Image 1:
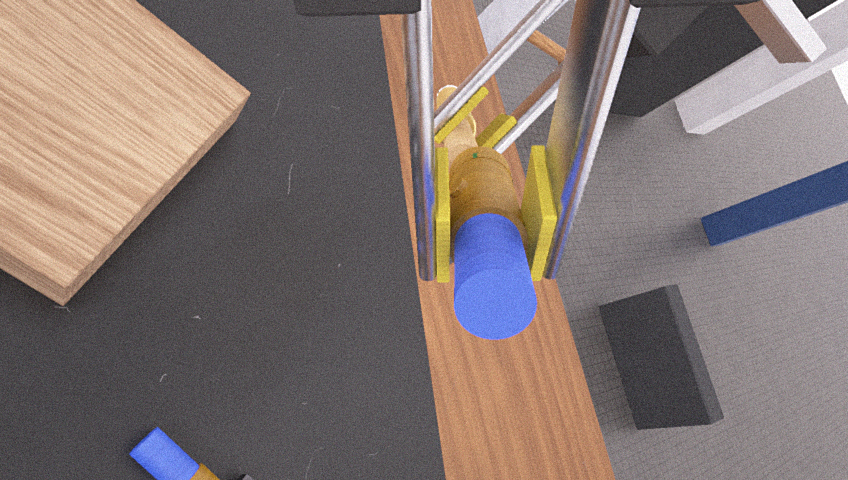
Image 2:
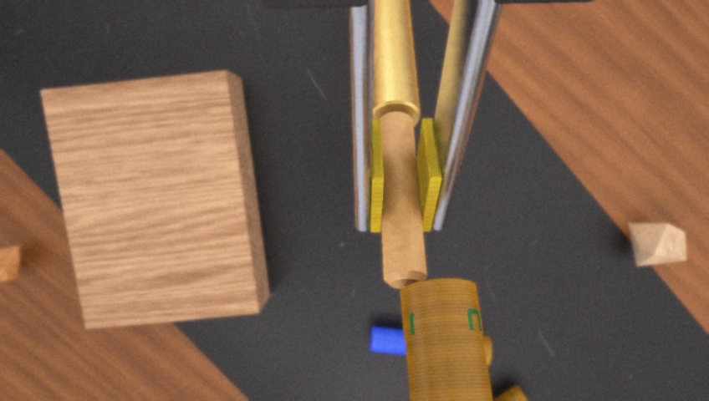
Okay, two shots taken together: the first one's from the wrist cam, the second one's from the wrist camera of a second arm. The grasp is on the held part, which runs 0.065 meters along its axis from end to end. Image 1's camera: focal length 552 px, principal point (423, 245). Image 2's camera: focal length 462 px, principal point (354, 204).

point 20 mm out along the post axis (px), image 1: (466, 173)
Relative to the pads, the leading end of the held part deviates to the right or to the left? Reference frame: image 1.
right
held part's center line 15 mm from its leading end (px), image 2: (446, 361)
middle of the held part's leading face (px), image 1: (479, 175)
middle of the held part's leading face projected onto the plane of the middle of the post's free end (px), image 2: (437, 284)
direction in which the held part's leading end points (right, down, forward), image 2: [-0.04, -0.91, 0.42]
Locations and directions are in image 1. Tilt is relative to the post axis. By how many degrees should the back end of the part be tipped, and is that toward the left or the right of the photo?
2°, toward the right.
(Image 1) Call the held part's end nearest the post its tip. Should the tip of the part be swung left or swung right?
It should be swung left.
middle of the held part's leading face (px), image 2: (437, 288)
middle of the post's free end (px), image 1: (462, 156)
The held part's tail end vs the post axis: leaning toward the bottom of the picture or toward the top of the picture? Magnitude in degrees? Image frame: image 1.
5° down
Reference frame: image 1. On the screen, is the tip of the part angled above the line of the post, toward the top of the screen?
Yes
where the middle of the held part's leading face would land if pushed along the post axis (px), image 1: (479, 174)
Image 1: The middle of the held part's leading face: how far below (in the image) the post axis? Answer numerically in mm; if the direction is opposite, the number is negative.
5.0
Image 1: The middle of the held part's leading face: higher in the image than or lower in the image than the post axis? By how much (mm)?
5.0 mm lower
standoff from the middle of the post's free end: 0.8 mm
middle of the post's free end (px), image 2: (405, 284)
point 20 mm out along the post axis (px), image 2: (412, 383)
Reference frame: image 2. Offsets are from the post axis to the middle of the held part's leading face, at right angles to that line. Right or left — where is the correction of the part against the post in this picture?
Left
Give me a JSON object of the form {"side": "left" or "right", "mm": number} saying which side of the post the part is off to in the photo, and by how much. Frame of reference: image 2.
{"side": "right", "mm": 6.6}
